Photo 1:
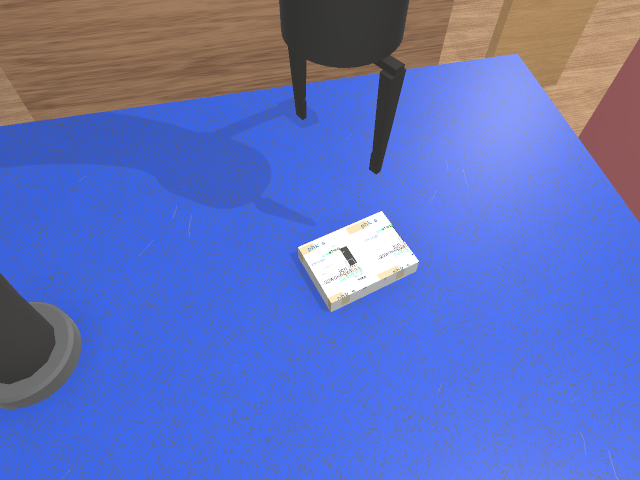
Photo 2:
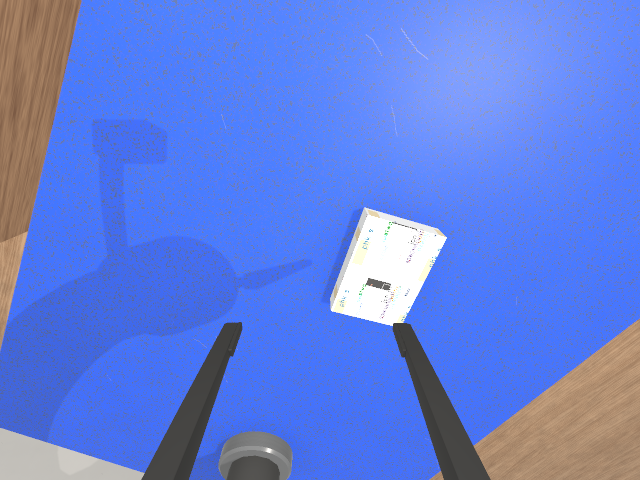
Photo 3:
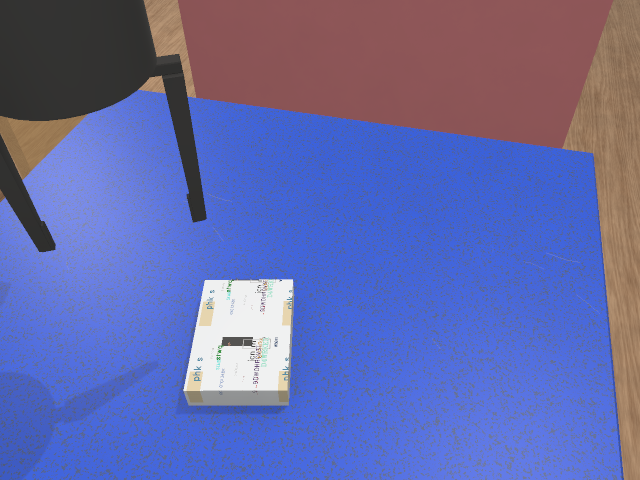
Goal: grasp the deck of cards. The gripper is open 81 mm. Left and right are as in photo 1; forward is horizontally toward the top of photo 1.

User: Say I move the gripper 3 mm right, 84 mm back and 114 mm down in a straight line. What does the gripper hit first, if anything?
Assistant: The deck of cards
